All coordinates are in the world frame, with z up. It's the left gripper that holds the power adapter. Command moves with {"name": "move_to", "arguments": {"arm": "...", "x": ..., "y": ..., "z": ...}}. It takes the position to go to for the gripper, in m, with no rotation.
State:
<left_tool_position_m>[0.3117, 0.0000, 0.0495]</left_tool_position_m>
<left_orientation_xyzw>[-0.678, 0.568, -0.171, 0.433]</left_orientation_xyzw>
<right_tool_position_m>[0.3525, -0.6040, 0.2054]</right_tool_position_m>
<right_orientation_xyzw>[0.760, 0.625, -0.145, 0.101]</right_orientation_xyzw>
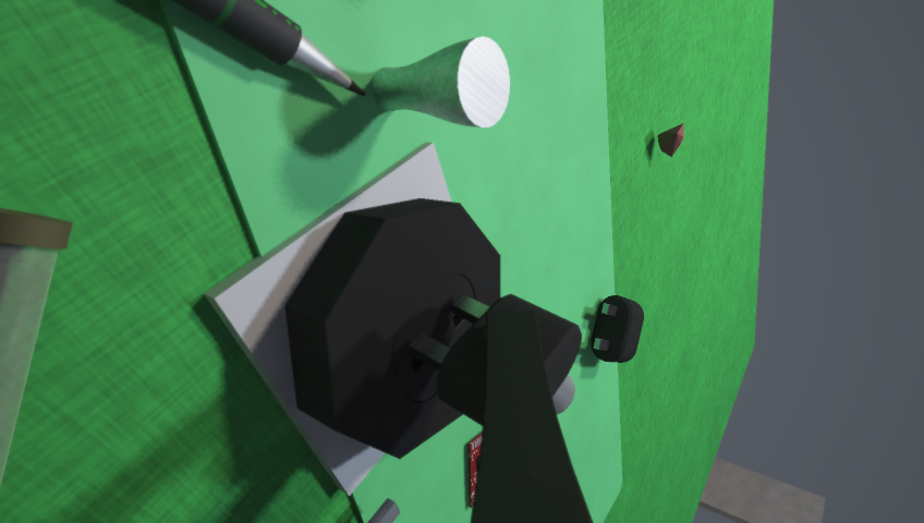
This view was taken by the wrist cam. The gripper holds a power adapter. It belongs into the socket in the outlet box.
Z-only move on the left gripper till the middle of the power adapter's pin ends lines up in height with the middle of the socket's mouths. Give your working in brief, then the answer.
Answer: Now at [0.3117, 0.0000, 0.0495]
Move by [0.0000, 0.0000, -0.0024]
x: 0.3117 + 0.0000 = 0.3117
y: 0.0000 + 0.0000 = 0.0000
z: 0.0495 - 0.0024 = 0.0471
=> {"name": "move_to", "arguments": {"arm": "left", "x": 0.3117, "y": 0.0000, "z": 0.0471}}

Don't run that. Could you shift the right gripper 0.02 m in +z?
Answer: {"name": "move_to", "arguments": {"arm": "right", "x": 0.3525, "y": -0.6040, "z": 0.2254}}

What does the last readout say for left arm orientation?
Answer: [-0.678, 0.568, -0.171, 0.433]
